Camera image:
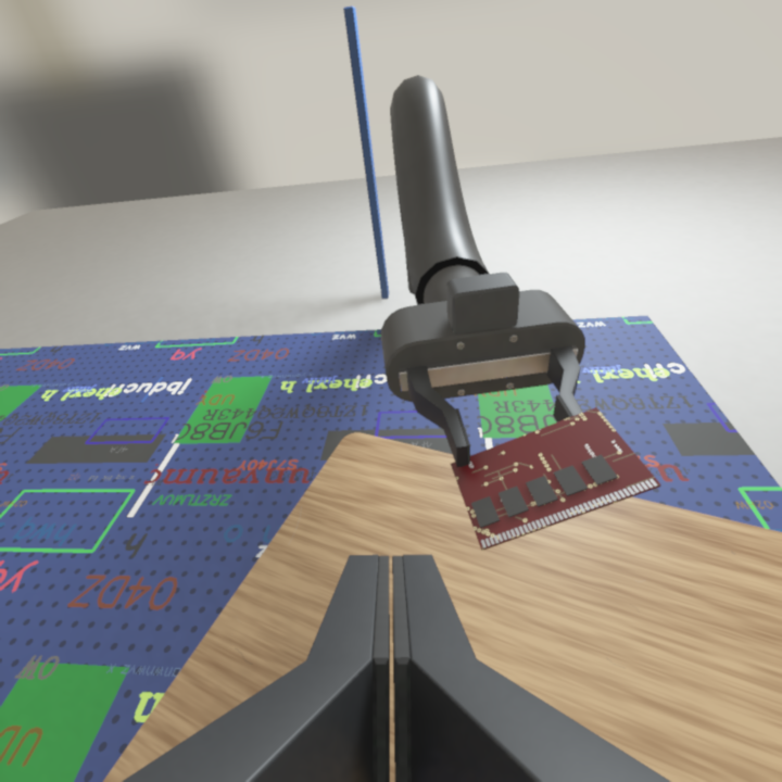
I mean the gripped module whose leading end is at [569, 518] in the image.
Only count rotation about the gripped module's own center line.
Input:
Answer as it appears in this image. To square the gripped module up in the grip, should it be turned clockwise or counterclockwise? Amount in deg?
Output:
Clockwise, 15.1°

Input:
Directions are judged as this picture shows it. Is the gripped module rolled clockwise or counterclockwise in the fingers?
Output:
Counterclockwise

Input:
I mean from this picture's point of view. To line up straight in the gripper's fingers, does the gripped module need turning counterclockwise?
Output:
No
